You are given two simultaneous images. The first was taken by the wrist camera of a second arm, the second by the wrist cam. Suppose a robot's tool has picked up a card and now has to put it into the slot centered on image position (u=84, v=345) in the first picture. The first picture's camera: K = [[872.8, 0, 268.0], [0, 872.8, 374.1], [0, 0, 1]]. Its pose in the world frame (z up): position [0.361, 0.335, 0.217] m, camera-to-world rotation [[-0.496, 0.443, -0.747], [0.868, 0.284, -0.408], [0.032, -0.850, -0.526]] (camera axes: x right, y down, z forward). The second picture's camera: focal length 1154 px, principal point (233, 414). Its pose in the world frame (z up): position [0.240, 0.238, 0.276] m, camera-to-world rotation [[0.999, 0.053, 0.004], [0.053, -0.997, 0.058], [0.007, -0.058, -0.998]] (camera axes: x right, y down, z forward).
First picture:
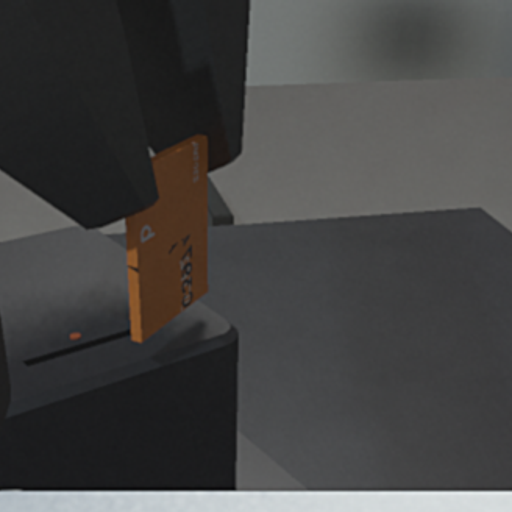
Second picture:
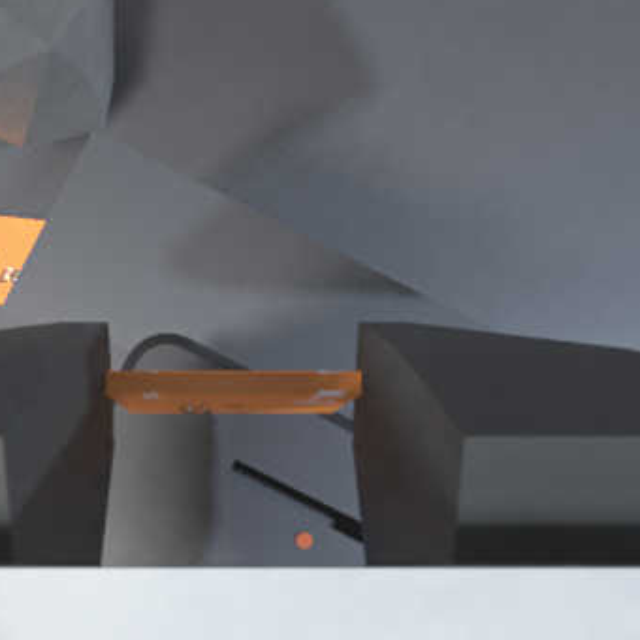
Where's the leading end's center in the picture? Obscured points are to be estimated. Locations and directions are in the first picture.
(171, 315)
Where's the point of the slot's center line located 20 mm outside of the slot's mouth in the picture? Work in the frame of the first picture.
(76, 249)
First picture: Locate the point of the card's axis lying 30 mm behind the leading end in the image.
(167, 163)
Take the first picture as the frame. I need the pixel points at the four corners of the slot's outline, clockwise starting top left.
(22, 361), (137, 326), (143, 331), (27, 366)
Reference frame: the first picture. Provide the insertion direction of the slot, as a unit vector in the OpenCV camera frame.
[-0.03, 0.85, 0.53]
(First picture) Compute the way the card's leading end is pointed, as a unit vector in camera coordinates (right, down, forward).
[-0.03, 0.85, 0.53]
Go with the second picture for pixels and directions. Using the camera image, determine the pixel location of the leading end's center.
(231, 404)
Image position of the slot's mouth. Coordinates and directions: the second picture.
(318, 511)
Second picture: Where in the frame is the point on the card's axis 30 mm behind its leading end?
(233, 383)
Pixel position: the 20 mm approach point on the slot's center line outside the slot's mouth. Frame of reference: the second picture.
(333, 516)
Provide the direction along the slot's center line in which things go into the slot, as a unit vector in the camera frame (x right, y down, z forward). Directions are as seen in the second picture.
[-0.01, 0.06, 1.00]
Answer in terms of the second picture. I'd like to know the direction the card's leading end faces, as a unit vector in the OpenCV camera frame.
[-0.01, 0.06, 1.00]
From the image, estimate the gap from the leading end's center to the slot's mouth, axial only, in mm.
5.1 mm
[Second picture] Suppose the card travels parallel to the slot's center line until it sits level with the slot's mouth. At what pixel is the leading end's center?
(231, 407)
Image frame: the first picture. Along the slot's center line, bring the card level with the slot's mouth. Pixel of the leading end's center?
(172, 338)
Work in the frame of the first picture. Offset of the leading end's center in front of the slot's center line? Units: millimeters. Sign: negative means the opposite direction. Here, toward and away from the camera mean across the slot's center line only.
-1.1
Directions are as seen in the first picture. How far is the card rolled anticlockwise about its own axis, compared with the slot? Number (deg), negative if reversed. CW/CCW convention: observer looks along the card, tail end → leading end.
26.7
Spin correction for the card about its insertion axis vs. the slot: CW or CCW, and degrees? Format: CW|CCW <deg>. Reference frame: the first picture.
CW 26.7
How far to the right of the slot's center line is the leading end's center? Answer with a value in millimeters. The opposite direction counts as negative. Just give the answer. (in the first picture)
16.8
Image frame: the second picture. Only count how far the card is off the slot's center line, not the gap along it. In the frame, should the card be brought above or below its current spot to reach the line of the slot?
Below
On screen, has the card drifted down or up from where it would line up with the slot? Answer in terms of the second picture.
Up
